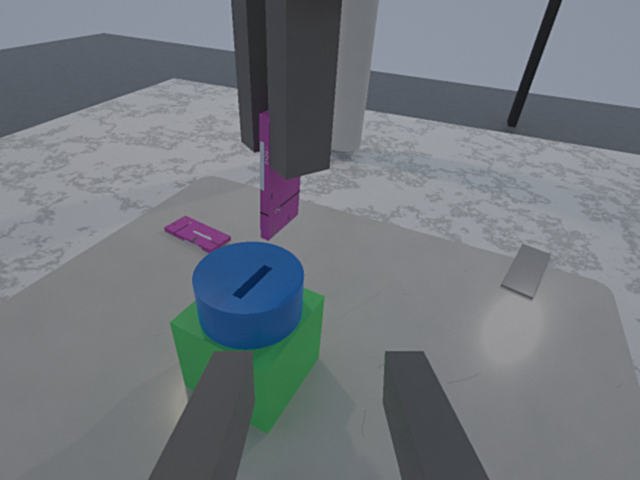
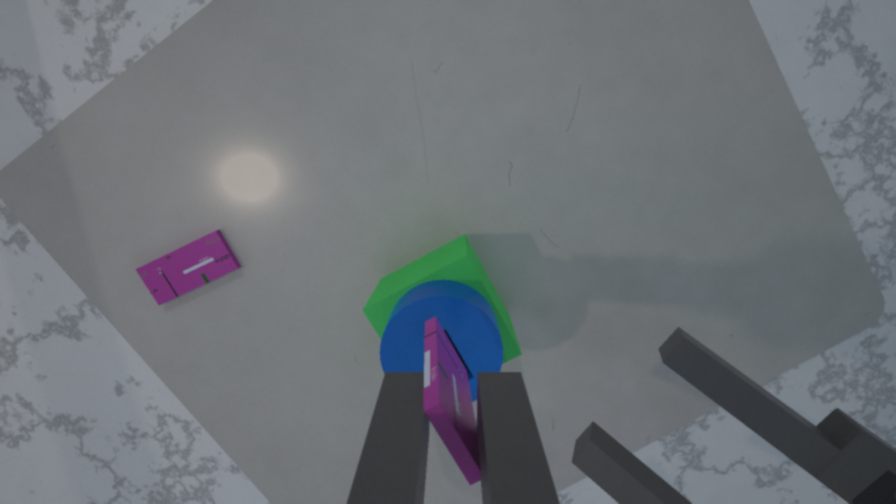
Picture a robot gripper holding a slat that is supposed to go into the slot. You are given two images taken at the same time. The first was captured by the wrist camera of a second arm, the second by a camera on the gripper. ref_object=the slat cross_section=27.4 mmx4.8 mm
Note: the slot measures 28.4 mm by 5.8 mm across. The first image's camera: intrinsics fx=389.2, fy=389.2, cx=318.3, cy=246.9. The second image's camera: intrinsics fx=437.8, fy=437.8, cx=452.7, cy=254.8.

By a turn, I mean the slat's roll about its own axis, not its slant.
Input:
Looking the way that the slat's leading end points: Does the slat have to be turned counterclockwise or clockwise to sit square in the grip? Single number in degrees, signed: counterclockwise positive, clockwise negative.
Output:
-28
